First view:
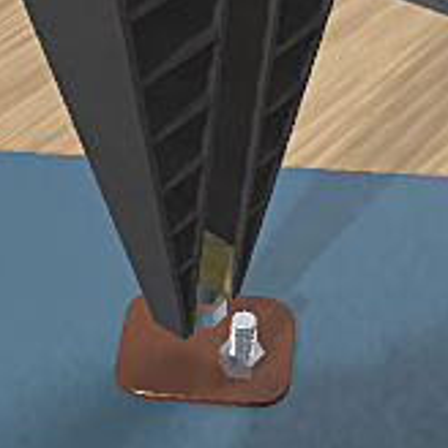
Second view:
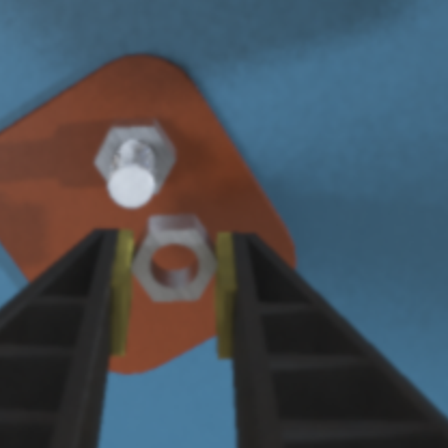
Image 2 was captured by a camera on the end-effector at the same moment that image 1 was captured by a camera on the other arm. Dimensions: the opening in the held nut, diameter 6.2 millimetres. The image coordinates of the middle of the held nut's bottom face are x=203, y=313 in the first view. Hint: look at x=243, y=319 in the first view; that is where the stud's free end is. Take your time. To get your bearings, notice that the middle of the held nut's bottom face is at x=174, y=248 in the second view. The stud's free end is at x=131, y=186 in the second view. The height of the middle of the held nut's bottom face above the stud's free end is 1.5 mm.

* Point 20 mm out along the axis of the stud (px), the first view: x=248, y=256
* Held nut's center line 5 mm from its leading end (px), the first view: x=202, y=298
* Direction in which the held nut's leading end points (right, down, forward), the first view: [0.09, 0.62, 0.78]
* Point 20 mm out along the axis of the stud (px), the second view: x=121, y=246
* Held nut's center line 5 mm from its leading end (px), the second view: x=174, y=265
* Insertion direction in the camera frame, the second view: [0.08, -0.35, 0.94]
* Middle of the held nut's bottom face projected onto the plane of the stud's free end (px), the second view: x=174, y=244
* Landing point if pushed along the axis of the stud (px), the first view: x=203, y=318

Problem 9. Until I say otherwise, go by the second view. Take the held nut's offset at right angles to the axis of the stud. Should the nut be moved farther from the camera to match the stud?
No
